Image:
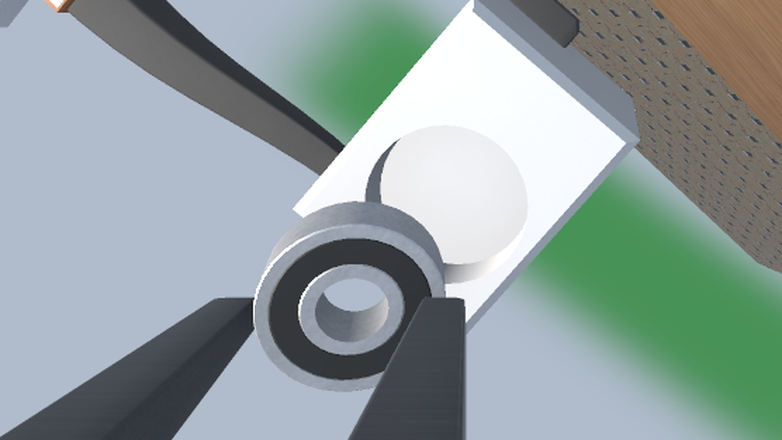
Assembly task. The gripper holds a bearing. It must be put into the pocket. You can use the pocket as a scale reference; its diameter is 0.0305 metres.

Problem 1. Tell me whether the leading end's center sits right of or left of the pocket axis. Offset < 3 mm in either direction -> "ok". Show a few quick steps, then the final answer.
Leading end at [356, 281], pocket at [446, 205]
Gap along the axis ≈ 9.2 mm
Pushed straight in, it lands at [372, 262]
Its miss has a component of 75.5 px left
Scale that way ≈ 5.34 px/mm
Offset = 75.5 / 5.34 = 14.1 mm
So: left
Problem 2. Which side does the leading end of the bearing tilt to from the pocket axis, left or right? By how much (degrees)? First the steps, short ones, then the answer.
Leading end at [356, 281]
10 mm back along its center line: [352, 311]
If it were straight, that would be at [336, 306]
The difference has a component of 14.8 px right
At about 6.12 px/mm, that's 14.8 / 6.12 = 2.4 mm
Its back end leans asin(2.4 / 10) = 14° that way, so its leading end points left
So: left, 14 degrees
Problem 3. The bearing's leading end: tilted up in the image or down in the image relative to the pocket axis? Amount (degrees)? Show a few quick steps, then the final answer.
Leading end at [356, 281]
10 mm back along its center line: [352, 311]
If it were straight, that would be at [336, 306]
The difference has a component of 6.1 px down in the image
At about 5.85 px/mm, that's 6.1 / 5.85 = 1.0 mm
Its back end leans asin(1.0 / 10) = 6° that way, so its leading end points up in the image
So: up, 6 degrees
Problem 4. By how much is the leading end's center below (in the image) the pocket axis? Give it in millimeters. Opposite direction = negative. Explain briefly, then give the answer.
Leading end at [356, 281], pocket at [446, 205]
Gap along the axis ≈ 9.2 mm
Pushed straight in, it lands at [372, 262]
Its miss has a component of 56.6 px down in the image
Scale that way ≈ 5.16 px/mm
Offset = 56.6 / 5.16 = 11.0 mm
So: 11.0
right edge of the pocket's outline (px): [527, 205]
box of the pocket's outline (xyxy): [364, 125, 527, 283]
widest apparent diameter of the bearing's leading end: 181 px
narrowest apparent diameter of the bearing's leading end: 155 px
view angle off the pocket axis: 21 degrees
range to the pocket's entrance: 14.7 cm
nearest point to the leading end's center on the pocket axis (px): [435, 221]
